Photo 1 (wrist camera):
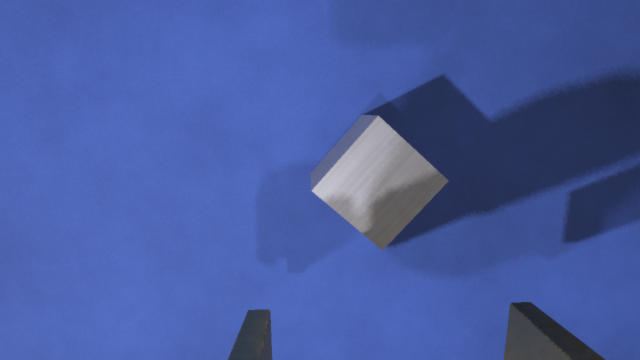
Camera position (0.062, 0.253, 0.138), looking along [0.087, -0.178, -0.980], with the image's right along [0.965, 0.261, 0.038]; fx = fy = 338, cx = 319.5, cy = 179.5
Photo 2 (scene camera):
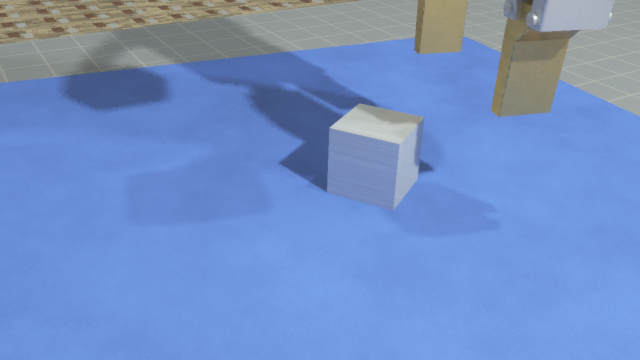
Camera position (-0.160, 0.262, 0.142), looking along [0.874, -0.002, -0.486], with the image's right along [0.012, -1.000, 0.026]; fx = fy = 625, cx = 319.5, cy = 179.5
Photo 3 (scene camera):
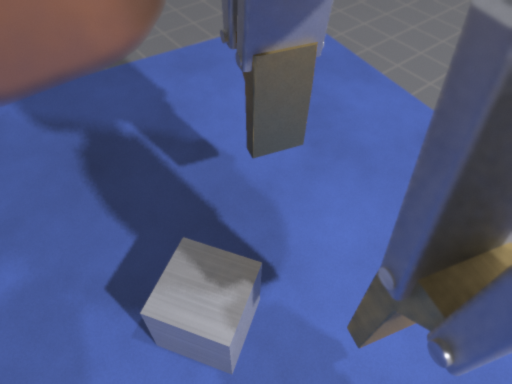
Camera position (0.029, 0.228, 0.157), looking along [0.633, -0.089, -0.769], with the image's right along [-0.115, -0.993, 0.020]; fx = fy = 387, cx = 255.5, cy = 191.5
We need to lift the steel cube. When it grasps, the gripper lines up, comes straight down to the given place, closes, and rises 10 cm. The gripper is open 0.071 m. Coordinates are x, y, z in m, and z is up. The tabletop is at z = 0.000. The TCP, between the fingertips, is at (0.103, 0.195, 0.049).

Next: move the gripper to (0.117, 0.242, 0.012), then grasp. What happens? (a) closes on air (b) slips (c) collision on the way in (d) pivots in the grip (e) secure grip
c

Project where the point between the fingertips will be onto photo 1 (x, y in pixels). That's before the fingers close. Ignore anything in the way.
(437, 179)

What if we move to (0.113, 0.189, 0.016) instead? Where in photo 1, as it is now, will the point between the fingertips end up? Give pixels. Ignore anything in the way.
(388, 302)
